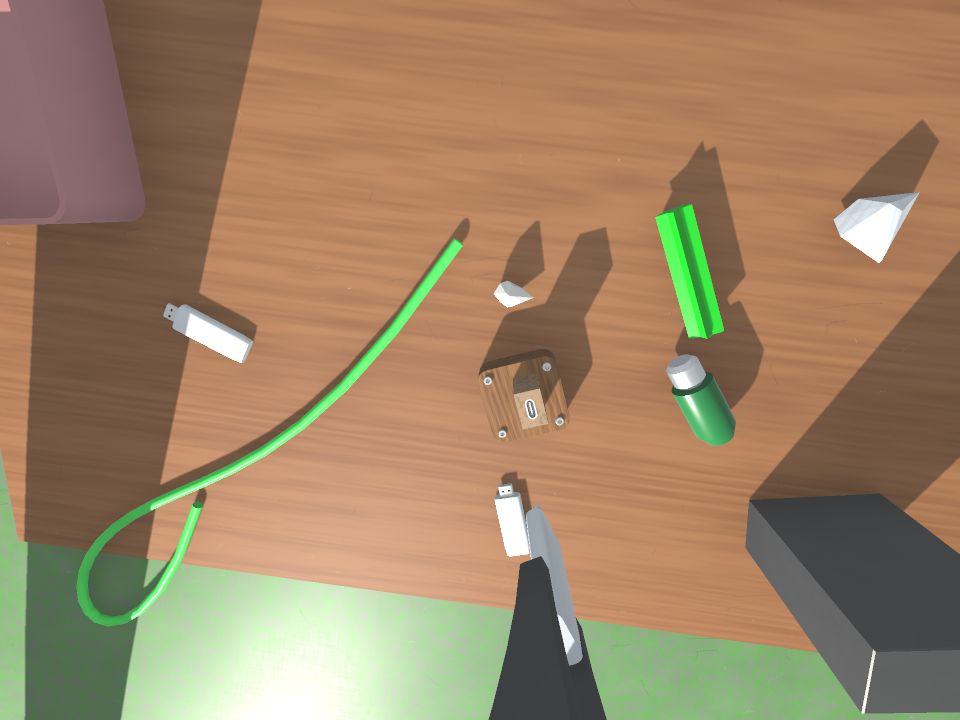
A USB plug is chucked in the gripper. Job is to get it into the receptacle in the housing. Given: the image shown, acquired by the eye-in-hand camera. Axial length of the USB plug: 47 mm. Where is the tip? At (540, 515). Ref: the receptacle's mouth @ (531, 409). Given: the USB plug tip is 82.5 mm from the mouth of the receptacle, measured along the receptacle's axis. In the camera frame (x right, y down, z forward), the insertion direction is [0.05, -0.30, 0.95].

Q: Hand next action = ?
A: Tilt the USB plug's tail end 2° to the left, pivoting on its tip. Turn it 12° clockwise, as seen from its tail end. Move the USB plug 1.0 mm to the right. Then push it straight in.

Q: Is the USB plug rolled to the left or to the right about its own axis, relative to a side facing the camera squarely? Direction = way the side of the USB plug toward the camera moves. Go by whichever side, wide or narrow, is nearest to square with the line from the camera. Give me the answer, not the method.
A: left
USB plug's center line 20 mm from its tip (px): (547, 558)
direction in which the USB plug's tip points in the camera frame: [0.02, -0.26, 0.97]
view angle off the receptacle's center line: 23°
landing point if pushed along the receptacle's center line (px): (528, 409)
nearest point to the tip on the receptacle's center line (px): (543, 515)
